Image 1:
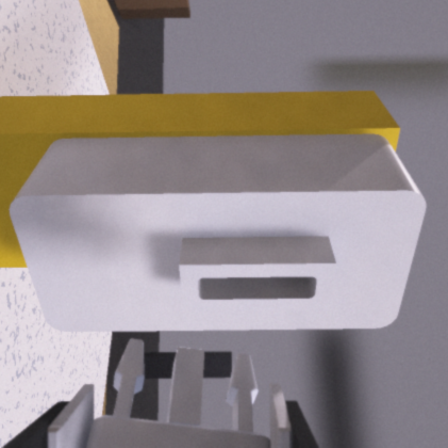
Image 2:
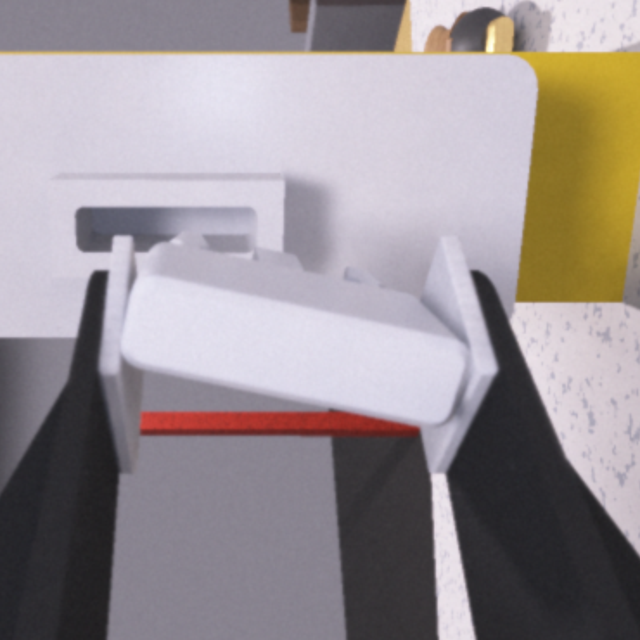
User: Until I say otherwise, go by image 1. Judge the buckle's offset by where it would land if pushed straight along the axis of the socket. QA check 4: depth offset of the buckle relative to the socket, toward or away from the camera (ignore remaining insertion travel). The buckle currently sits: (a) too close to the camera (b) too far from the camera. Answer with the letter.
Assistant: a

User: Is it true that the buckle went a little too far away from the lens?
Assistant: No

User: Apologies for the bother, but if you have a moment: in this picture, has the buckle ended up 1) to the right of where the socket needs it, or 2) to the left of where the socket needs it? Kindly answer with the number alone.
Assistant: 2

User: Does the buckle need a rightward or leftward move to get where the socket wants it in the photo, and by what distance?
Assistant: Rightward, 17 mm

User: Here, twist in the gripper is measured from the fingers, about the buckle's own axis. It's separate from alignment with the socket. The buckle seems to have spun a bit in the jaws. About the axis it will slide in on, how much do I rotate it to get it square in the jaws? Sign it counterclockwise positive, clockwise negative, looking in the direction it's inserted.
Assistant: 12°

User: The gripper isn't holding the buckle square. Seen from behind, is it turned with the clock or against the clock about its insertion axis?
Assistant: It's turned with the clock.

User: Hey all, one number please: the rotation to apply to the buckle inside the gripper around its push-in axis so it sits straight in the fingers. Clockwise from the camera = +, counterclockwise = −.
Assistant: -12°

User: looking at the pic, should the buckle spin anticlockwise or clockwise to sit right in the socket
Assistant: anticlockwise

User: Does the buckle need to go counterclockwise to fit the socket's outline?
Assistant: Yes
